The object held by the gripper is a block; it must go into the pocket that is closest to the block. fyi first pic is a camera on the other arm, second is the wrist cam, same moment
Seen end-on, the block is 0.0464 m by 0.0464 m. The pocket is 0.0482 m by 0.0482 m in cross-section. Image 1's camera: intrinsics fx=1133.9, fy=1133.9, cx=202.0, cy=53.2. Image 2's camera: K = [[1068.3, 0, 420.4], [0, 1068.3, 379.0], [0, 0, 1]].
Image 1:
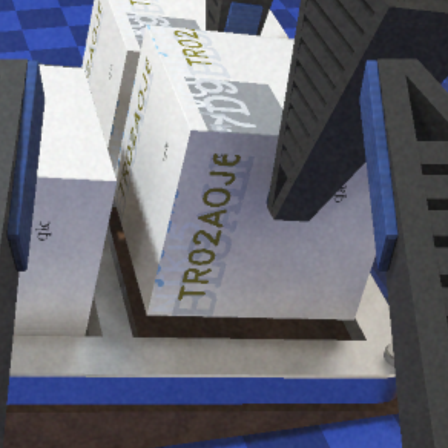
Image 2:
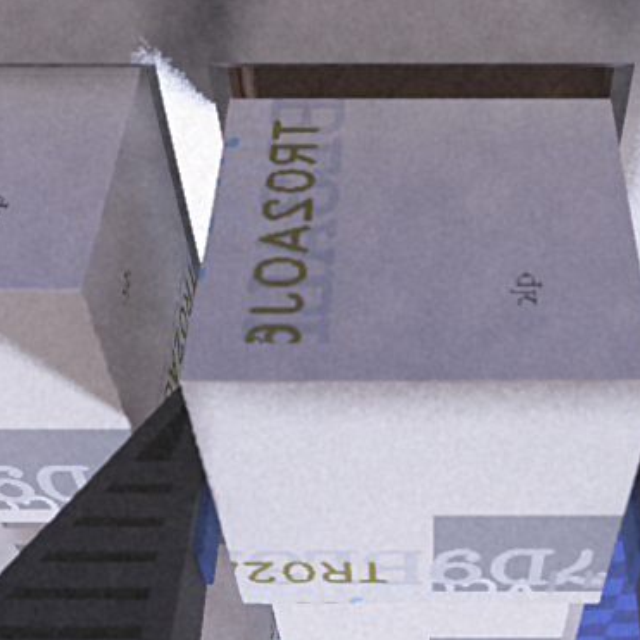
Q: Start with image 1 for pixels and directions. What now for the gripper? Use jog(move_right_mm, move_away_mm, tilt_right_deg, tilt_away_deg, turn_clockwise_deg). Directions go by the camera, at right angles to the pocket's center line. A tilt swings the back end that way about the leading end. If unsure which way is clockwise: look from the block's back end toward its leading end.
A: jog(0.0, -0.1, 0, 0, 0)
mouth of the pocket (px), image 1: (223, 263)
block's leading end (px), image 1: (226, 252)
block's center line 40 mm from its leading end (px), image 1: (267, 99)
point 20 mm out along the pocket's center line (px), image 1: (243, 190)
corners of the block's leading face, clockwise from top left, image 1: (111, 190), (291, 200), (354, 320), (146, 315)
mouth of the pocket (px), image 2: (421, 221)
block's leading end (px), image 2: (420, 236)
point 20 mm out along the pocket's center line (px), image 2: (421, 328)
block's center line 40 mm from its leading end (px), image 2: (421, 477)
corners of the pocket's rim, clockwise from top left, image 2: (225, 77), (616, 77), (572, 333), (269, 333)
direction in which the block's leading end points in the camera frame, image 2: [0.00, -0.78, 0.62]
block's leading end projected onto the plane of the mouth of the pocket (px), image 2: (420, 221)
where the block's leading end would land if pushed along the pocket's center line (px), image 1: (223, 263)
